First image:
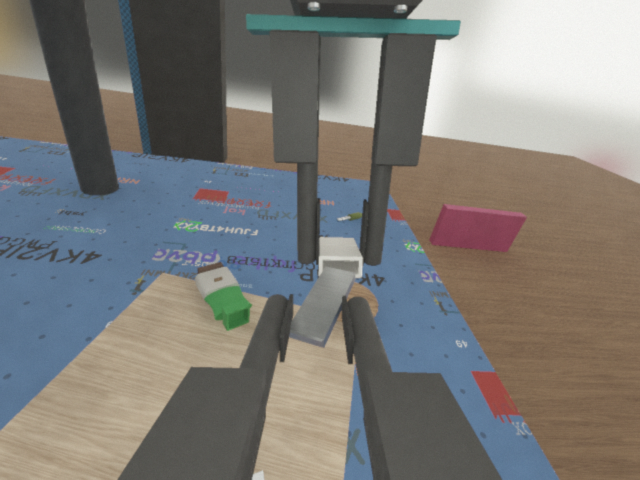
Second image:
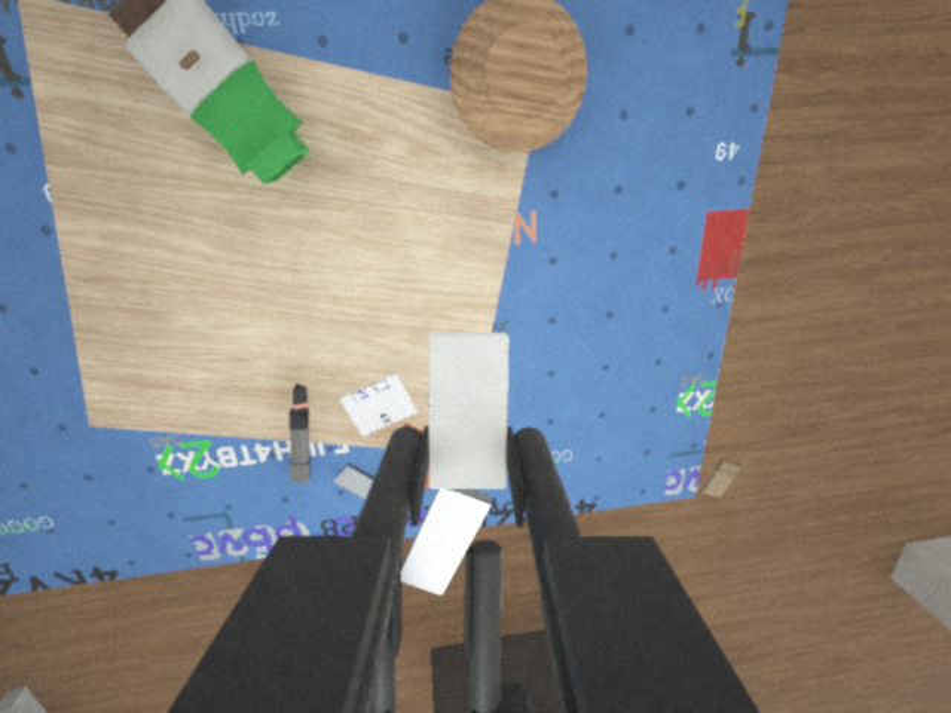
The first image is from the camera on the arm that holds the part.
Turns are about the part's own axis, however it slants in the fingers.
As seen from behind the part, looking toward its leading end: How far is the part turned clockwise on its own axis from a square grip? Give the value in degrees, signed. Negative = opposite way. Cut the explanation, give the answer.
-4
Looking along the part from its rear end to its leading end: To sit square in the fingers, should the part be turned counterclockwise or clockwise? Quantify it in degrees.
Clockwise, 4°
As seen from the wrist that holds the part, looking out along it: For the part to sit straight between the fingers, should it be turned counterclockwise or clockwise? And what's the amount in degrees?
Clockwise, 4°
